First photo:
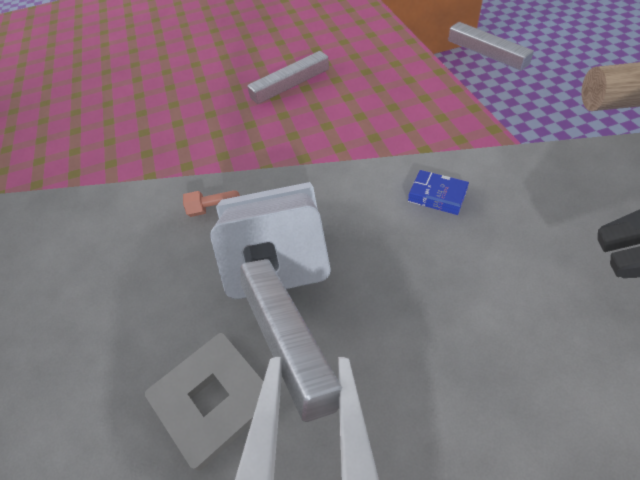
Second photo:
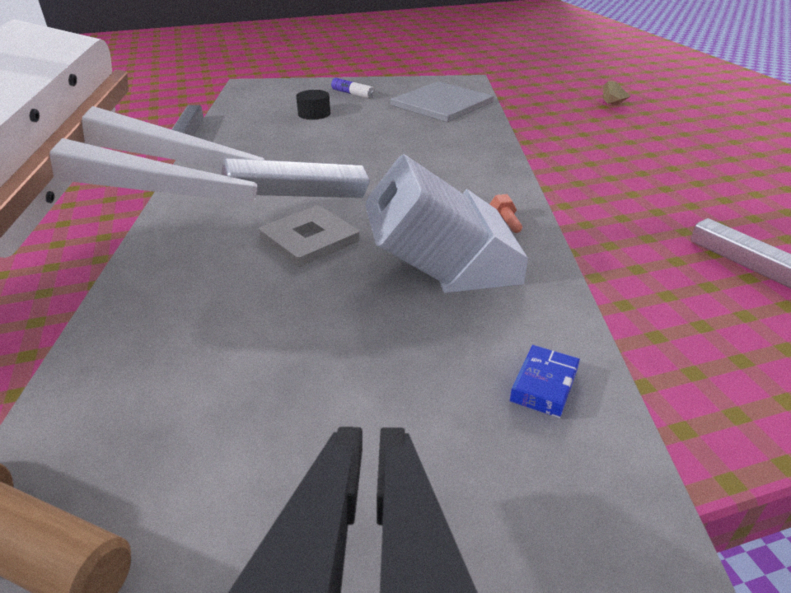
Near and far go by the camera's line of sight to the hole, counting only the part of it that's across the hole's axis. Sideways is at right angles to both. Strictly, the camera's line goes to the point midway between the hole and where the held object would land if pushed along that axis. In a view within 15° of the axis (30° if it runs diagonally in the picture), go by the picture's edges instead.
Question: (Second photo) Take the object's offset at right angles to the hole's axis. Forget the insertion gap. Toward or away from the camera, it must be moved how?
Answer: Toward the camera
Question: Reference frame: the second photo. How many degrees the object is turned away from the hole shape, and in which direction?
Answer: 11° clockwise
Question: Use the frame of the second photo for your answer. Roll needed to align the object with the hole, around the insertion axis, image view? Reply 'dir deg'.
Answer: ccw 11
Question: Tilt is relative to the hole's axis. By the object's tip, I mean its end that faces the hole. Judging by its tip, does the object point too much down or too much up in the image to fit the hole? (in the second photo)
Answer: up
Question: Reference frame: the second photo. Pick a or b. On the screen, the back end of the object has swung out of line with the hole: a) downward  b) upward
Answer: a
